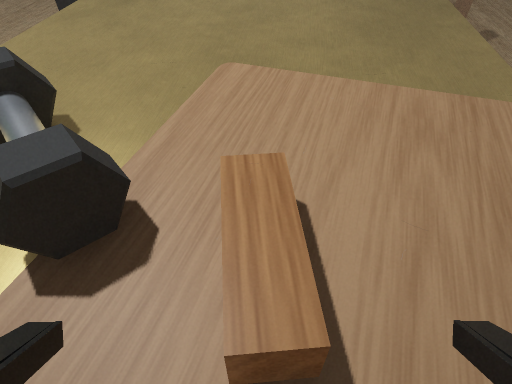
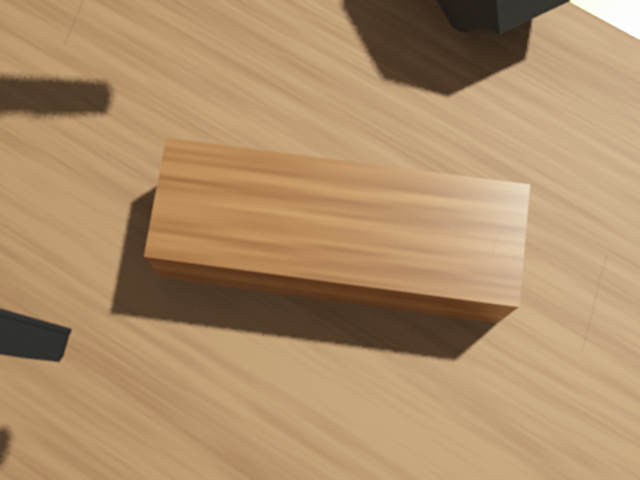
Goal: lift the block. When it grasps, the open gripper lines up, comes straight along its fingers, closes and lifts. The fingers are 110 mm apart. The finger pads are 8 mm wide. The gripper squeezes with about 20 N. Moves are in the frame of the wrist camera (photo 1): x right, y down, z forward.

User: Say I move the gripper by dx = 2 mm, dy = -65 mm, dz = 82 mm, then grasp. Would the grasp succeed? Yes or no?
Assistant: No

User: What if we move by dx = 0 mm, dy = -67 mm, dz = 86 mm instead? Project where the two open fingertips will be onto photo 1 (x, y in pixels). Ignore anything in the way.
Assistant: (154, 141) and (359, 140)

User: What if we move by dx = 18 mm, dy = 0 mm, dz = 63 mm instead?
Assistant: (177, 277) and (412, 276)

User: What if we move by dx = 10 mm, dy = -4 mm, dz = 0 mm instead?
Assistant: (100, 320) and (489, 319)

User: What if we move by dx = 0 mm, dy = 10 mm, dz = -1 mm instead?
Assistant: (62, 371) and (453, 370)

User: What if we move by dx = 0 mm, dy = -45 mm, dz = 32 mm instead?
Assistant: (112, 179) and (402, 178)

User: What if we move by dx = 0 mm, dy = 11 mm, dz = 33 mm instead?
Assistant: (113, 327) and (401, 326)

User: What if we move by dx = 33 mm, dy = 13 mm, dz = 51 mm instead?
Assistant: (206, 314) and (460, 313)
